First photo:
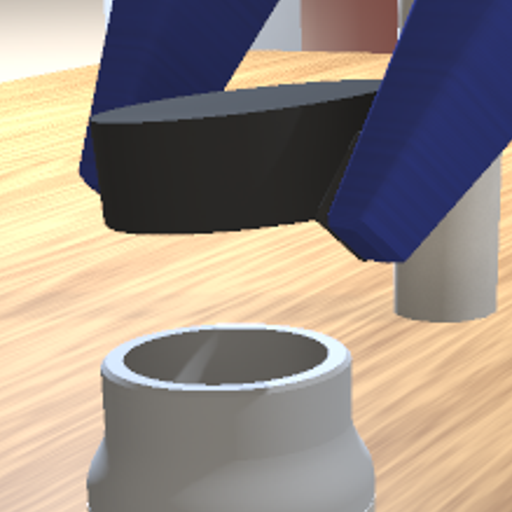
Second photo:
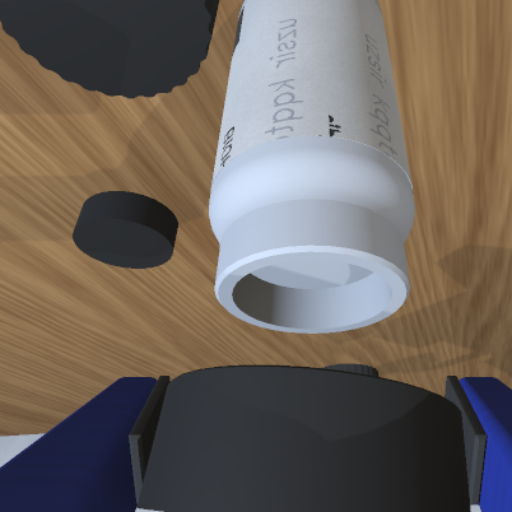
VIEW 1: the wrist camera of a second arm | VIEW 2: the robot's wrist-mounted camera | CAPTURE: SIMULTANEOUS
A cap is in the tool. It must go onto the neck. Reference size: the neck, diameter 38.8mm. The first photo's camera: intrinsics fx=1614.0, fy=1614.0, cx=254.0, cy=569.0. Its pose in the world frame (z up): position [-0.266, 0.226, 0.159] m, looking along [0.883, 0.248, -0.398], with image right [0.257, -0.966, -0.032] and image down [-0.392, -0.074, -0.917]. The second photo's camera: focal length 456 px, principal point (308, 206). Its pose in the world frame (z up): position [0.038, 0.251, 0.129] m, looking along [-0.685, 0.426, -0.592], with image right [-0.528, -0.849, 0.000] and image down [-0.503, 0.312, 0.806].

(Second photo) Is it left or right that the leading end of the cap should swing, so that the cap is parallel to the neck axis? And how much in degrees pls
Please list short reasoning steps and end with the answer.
Leading end at (312, 406)
10 mm back along its center line: (306, 479)
If it were straight, that would be at (312, 479)
The difference has a component of 6.2 px left
At about 6.82 px/mm, that's 6.2 / 6.82 = 0.9 mm
Its tail end leans asin(0.9 / 10) = 5° that way, so its leading end points right
So: 5° left

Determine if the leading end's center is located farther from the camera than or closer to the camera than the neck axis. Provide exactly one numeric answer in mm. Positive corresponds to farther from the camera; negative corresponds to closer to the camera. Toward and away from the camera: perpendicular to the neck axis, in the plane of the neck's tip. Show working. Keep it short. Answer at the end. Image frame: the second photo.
The second photo: leading end at (312, 406), neck at (312, 299)
The first photo: leading end at (253, 206), neck at (225, 354)
Let g be the gap along the axis, d the offset away from the second photo's camera, and s the offset to the right in the second photo
s ≈ -0.1 mm
In the second photo it looks 16.8 mm out along the axis: 0.91 g + 0.42 d = 16.8
In the first photo it looks 5.1 mm across the axis (right is positive): -0.74 d + 0.67 s = 5.1
Solving: g = 21.7 mm, d = -7.0 mm
So: -7.0

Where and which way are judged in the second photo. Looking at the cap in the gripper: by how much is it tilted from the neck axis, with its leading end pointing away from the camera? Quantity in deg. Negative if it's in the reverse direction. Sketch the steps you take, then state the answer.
Leading end at (312, 406)
10 mm back along its center line: (306, 479)
If it were straight, that would be at (312, 479)
The difference has a component of 0.2 px farther from the camera
At about 0.74 px/mm, that's 0.2 / 0.74 = 0.3 mm
Its tail end leans asin(0.3 / 10) = 2° that way, so its leading end points closer to the camera
So: -2
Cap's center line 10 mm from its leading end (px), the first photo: (245, 138)
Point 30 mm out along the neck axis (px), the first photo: (217, 156)
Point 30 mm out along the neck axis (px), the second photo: (313, 472)
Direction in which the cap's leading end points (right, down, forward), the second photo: [0.09, -0.82, 0.57]
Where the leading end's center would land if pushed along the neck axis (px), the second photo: (311, 283)
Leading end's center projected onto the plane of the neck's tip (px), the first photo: (257, 345)

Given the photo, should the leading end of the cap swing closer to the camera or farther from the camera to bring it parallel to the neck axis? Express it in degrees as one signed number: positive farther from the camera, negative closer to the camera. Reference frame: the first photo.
3
